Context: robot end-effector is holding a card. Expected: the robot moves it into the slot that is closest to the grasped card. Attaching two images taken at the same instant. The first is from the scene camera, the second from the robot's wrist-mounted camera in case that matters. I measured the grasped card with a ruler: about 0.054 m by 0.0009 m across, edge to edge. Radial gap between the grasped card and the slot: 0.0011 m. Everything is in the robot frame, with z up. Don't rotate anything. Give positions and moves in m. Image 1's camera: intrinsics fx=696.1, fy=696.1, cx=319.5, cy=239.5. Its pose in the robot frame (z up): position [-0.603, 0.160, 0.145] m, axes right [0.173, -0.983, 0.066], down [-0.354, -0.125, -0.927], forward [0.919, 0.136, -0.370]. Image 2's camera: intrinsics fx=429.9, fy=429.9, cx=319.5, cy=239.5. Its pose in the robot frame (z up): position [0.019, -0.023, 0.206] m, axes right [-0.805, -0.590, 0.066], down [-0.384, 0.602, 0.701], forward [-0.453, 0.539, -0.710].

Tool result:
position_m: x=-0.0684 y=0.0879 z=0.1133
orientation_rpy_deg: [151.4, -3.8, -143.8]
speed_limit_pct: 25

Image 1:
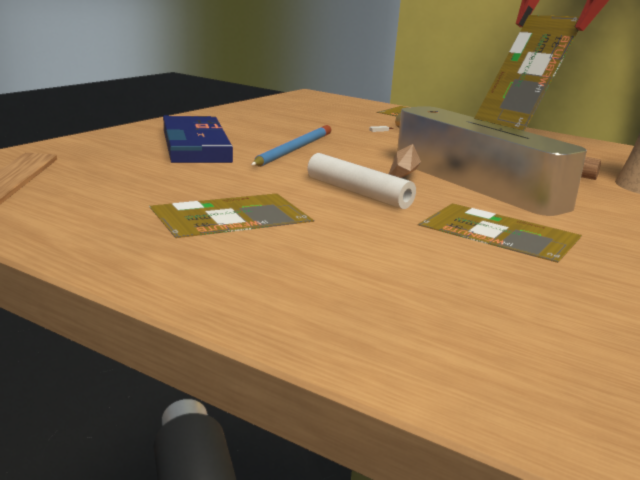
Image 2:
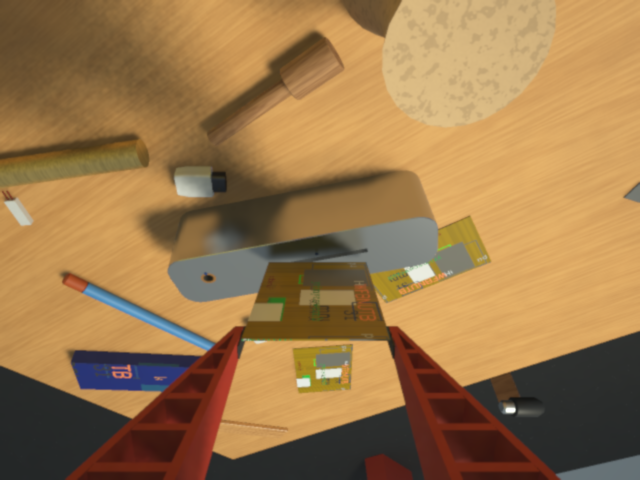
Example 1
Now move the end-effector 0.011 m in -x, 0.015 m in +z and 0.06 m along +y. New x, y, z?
x=-0.0794 y=0.1479 z=0.1283
